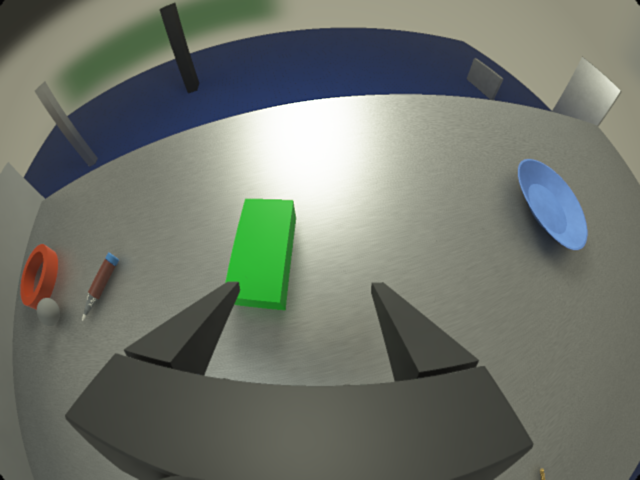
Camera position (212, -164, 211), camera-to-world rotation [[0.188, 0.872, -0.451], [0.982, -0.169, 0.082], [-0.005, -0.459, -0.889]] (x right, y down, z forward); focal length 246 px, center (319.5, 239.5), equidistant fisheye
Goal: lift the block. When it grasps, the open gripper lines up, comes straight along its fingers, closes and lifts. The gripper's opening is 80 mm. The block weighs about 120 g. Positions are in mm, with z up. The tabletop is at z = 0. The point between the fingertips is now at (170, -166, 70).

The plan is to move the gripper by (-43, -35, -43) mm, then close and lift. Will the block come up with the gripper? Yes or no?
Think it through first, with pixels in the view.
Open fingertips: (213, 258) and (305, 260)
Their height above the table: 27 mm
Way in: clear.
The fingers overlap it by 10 mm from their tips.
Width at the pads: 46 mm
Once gripped, the pads press on it about 5° from head-on.
Weight: about 120 g
Center of mass: (263, 252)
The pads can hold that.
Answer: Yes

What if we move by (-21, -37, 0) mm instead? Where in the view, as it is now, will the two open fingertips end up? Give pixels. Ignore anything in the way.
(188, 264) and (304, 266)

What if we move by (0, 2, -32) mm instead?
(255, 298) and (365, 298)
